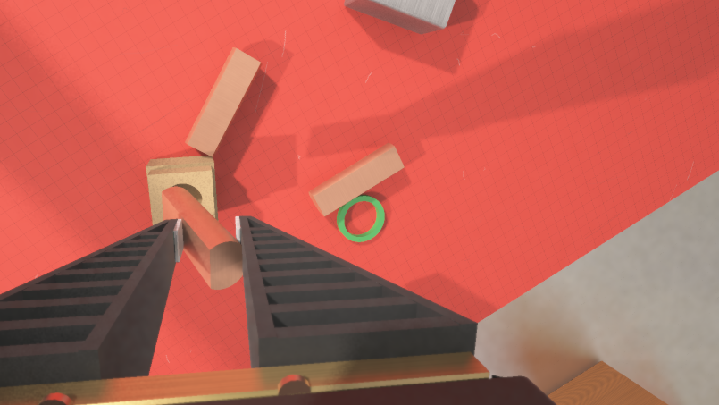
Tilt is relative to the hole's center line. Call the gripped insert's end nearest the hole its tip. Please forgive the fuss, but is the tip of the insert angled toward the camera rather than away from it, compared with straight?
Yes
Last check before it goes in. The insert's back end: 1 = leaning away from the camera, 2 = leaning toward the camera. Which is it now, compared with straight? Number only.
1
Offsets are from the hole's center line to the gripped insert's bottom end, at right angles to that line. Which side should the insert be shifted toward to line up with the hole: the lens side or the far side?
the far side
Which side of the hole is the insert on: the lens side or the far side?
the lens side
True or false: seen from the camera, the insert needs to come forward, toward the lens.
False
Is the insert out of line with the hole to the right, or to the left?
left
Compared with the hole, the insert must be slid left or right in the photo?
Right
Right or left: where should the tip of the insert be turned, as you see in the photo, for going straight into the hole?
right
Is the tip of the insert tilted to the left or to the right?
The tip is tilted to the left.
